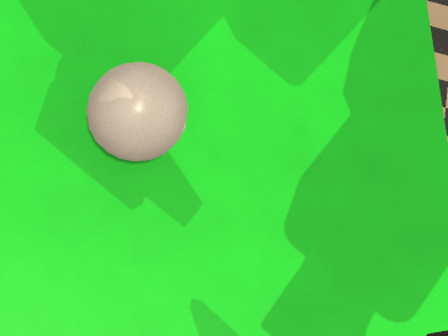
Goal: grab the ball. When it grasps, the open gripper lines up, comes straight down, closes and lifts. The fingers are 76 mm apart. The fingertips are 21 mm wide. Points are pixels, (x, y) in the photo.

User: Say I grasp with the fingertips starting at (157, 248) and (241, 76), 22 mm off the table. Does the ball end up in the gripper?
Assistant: No.
